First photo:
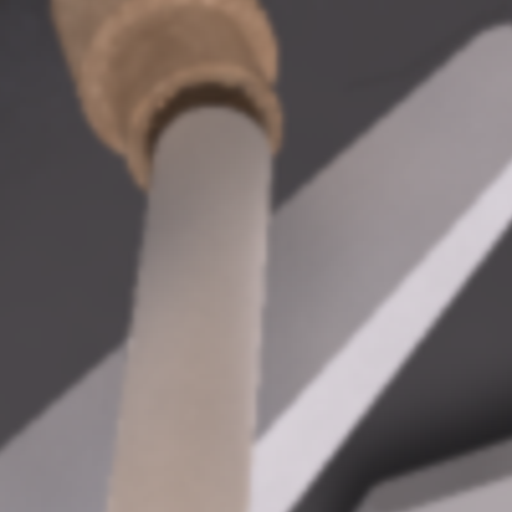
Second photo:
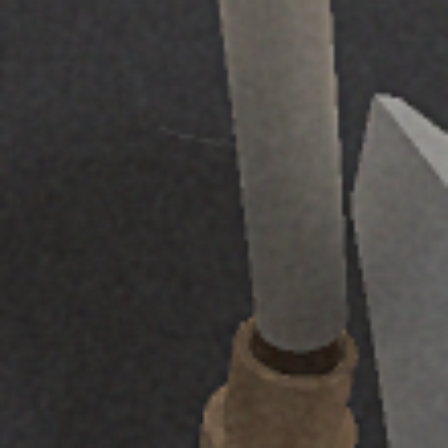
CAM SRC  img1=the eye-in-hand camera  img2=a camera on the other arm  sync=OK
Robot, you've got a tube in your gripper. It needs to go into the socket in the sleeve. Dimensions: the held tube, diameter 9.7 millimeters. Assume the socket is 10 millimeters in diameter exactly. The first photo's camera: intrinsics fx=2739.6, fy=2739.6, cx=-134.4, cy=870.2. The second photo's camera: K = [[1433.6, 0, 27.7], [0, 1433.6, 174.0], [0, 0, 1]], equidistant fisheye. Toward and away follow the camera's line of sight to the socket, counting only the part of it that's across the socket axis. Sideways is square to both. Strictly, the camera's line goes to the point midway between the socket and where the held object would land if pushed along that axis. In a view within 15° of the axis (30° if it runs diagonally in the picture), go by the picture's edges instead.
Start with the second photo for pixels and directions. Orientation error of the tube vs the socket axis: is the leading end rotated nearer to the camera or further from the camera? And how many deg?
Further, 10 degrees
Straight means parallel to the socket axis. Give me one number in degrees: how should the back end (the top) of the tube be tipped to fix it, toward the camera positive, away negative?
-10°
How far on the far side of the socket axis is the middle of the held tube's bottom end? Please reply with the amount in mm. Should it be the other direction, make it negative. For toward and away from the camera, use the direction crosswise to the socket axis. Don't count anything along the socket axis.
0
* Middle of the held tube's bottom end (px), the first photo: (212, 161)
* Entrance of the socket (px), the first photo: (204, 139)
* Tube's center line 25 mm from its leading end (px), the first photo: (198, 307)
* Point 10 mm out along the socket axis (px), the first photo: (229, 199)
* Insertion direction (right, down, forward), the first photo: [-0.11, -0.69, 0.72]
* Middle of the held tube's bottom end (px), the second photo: (301, 317)
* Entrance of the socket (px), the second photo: (296, 344)
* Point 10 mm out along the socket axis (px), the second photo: (311, 269)
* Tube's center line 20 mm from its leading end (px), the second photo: (290, 173)
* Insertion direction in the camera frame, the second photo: [-0.04, 0.84, 0.54]
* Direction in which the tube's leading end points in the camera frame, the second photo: [0.18, 0.76, 0.63]
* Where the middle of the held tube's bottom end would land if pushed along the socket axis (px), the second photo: (296, 345)
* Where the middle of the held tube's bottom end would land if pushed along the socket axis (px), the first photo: (203, 139)
